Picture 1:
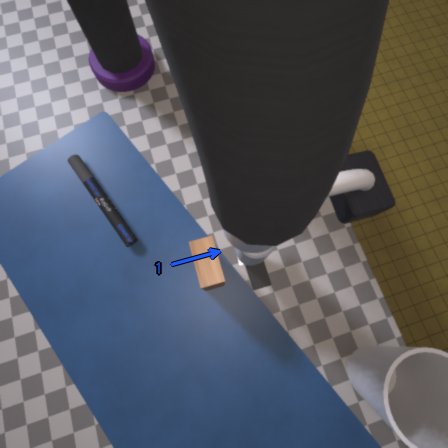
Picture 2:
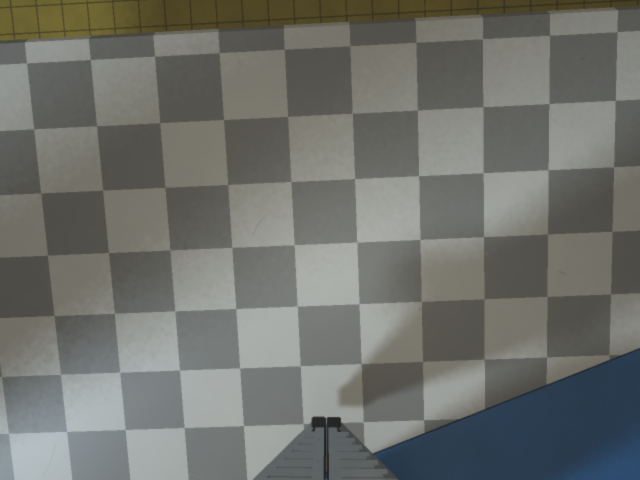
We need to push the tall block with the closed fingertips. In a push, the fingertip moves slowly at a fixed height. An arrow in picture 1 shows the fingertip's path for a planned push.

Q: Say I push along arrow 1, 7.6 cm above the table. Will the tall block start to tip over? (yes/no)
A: yes
